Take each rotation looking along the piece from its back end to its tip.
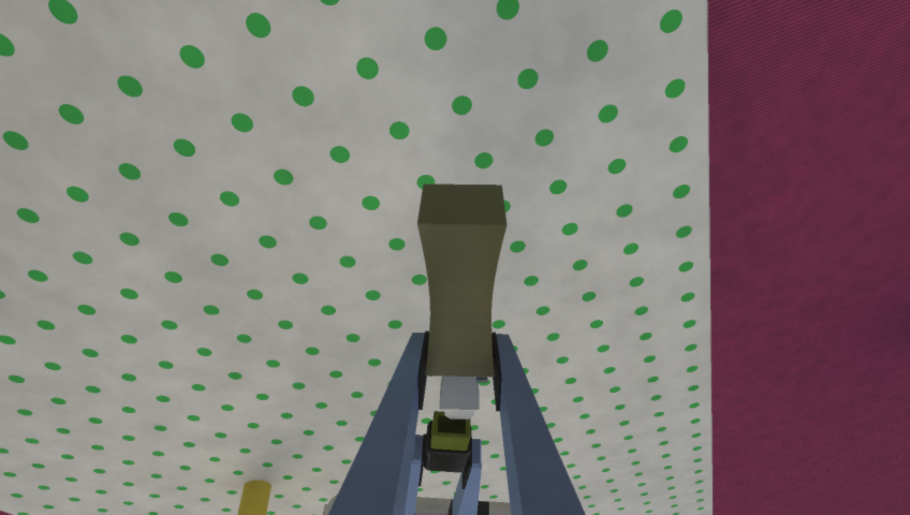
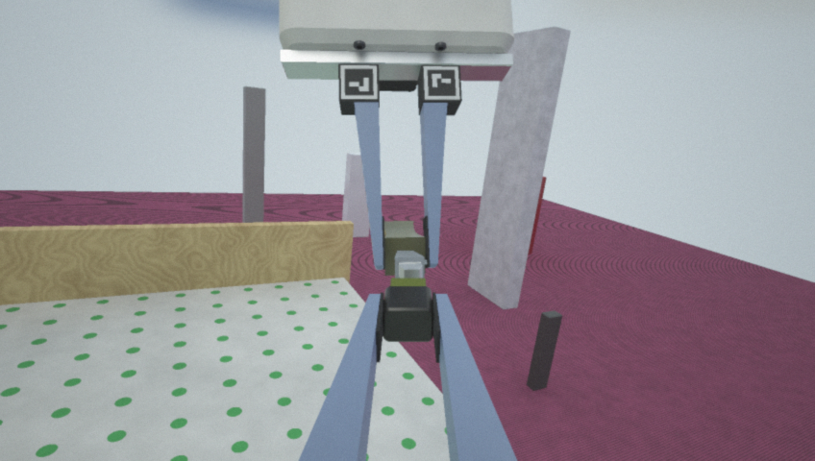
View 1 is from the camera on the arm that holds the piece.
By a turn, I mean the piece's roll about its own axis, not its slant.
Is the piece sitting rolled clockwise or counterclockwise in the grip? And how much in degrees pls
0°
